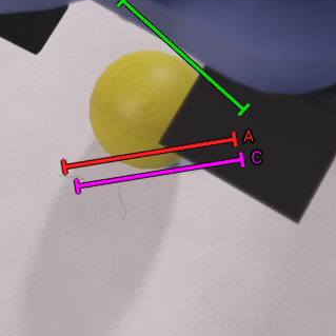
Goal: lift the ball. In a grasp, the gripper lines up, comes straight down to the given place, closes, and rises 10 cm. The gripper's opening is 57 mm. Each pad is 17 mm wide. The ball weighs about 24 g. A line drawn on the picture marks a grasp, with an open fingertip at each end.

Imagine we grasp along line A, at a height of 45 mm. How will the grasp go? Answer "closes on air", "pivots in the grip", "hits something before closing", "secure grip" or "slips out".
closes on air
